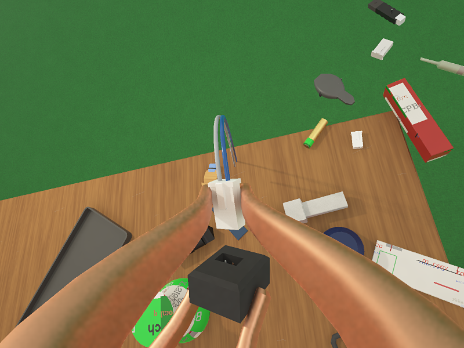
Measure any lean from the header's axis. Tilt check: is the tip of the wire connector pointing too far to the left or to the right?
right
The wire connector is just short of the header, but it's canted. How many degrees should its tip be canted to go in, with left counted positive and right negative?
+6.4°
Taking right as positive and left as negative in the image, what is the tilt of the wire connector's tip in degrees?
6.4°
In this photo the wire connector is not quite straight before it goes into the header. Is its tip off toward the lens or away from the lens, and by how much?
Toward the lens, 3.8°
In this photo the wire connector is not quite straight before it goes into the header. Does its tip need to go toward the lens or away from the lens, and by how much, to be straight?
Away from the lens, 3.8°
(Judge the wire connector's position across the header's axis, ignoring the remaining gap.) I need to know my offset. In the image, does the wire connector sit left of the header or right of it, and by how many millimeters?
Right of it, 1.4 mm
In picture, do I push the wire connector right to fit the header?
No
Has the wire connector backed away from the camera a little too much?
No
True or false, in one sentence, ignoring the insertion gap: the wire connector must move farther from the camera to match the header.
True, it must move farther from the camera.
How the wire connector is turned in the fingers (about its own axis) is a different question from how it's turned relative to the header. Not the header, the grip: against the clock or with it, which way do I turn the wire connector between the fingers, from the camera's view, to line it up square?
against
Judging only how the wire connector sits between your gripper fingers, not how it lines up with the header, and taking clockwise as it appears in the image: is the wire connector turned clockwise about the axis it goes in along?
Yes
